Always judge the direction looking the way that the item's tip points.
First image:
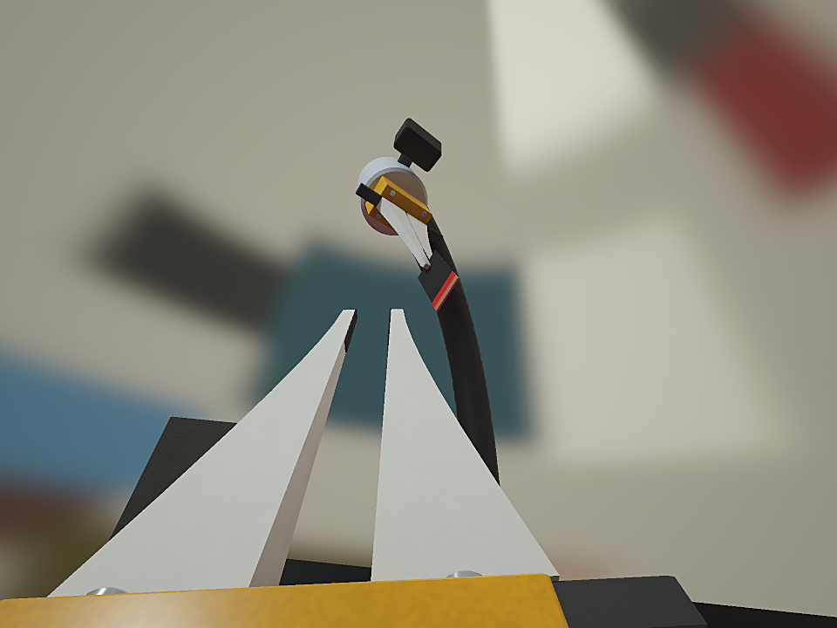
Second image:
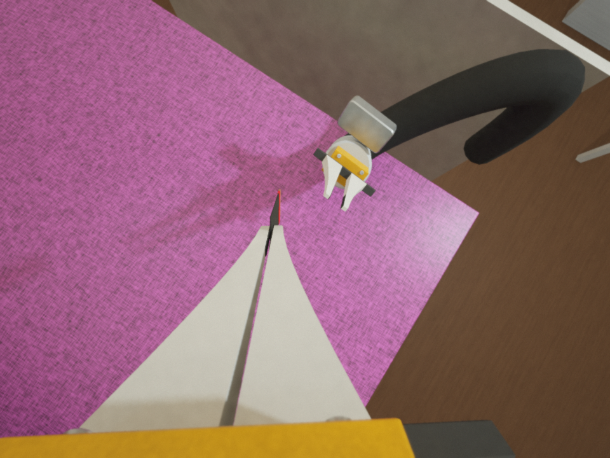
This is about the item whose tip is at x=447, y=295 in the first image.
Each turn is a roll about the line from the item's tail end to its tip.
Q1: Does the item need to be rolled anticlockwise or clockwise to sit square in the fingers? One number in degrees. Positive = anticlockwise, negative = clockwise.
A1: 3

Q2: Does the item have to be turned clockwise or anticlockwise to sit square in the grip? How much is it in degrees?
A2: 3 degrees anticlockwise
